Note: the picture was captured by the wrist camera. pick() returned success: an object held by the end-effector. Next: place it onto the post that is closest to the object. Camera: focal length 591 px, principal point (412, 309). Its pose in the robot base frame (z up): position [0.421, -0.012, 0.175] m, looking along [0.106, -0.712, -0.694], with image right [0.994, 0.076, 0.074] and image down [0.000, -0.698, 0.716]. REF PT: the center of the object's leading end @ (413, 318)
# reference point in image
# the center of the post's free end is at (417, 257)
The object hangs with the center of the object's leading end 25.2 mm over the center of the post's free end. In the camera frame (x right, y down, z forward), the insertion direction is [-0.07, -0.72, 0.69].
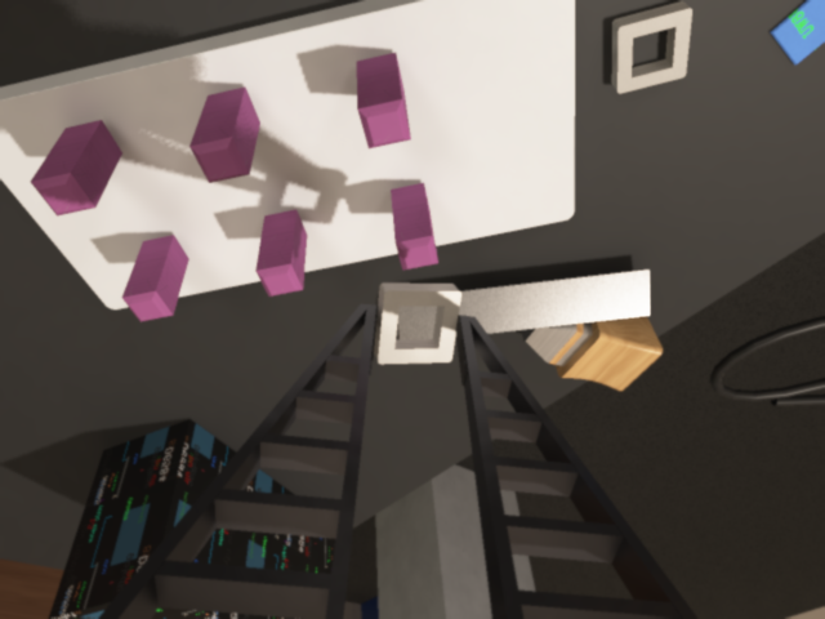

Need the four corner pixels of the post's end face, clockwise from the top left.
(402, 250), (427, 245), (432, 263), (407, 268)
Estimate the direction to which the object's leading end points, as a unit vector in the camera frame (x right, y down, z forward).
[-0.26, -0.38, 0.89]
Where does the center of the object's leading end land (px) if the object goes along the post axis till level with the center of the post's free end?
(407, 257)
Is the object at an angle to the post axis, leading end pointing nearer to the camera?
no
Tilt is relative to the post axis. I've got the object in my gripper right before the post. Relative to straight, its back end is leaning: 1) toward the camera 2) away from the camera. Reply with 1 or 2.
1
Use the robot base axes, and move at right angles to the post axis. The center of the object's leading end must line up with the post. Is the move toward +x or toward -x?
+x
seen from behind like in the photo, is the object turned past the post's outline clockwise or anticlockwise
clockwise
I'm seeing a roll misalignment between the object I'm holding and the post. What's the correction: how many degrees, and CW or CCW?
21.2° CCW
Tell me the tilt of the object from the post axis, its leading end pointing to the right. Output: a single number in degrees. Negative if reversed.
-12.8
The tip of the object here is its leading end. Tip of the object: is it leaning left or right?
Left.
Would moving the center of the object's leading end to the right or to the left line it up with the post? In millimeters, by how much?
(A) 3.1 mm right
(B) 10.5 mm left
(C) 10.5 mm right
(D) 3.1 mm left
A
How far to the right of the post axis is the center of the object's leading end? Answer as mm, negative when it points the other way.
-3.1
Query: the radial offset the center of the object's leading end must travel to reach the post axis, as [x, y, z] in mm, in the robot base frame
[3.1, 0.2, 0.0]
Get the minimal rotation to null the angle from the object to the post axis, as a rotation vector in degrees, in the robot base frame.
[23, -10, 0]
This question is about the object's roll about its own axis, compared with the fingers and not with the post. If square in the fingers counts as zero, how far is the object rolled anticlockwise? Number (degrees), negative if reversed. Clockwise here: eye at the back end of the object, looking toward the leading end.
+1.4
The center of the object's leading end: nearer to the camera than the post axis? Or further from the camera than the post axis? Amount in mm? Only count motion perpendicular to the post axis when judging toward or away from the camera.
nearer, 0.3 mm
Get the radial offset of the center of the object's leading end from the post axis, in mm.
3.1 mm
